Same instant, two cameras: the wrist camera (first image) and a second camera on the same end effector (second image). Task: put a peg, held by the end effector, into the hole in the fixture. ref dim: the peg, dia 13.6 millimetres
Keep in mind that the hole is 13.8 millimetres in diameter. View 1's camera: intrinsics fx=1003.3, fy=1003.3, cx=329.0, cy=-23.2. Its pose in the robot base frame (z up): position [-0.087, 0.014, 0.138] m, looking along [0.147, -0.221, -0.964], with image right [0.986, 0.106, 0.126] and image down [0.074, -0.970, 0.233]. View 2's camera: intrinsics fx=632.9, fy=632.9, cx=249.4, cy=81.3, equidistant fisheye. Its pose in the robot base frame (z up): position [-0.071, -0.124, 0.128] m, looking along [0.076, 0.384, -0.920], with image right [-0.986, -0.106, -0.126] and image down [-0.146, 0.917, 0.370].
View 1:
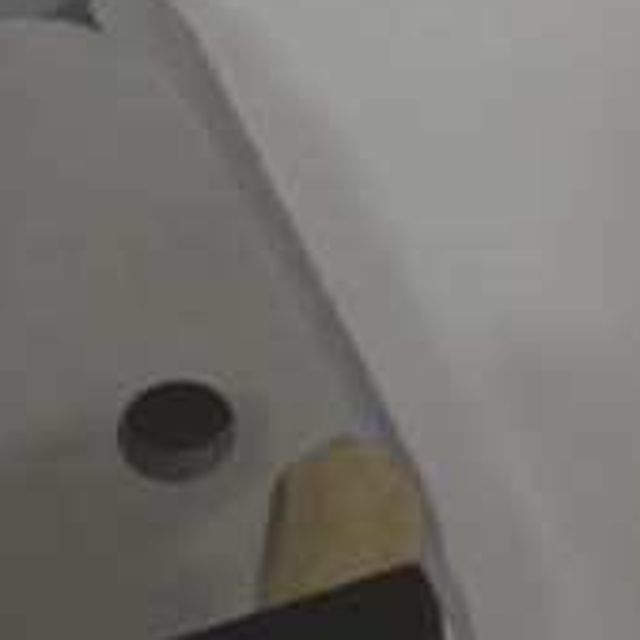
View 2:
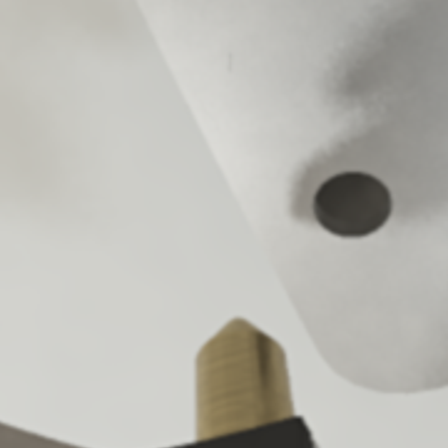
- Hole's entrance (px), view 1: x=177, y=432
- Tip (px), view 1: x=348, y=449
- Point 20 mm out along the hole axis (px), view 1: x=173, y=570
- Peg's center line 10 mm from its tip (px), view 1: x=343, y=528
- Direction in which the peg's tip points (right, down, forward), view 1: [0.06, -0.24, 0.97]
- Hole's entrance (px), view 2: x=352, y=206
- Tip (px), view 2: x=238, y=325
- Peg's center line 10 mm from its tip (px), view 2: x=241, y=371
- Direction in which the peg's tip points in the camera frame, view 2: [-0.06, -0.37, 0.93]
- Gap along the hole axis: 19.5 mm
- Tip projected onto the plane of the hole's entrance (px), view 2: x=253, y=253
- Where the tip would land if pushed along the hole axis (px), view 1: x=324, y=333
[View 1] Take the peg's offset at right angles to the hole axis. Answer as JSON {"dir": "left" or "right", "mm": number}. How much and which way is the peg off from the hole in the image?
{"dir": "right", "mm": 17.8}
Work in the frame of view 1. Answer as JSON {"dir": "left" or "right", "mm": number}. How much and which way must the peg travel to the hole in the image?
{"dir": "left", "mm": 17.8}
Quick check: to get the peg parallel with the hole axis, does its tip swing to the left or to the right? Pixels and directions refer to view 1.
Left
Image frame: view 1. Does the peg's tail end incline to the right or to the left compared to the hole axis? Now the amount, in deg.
11 degrees left
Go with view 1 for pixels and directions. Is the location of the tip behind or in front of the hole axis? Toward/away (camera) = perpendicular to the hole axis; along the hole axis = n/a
In front
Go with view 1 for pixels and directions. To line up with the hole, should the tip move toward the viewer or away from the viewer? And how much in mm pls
10.7 mm away
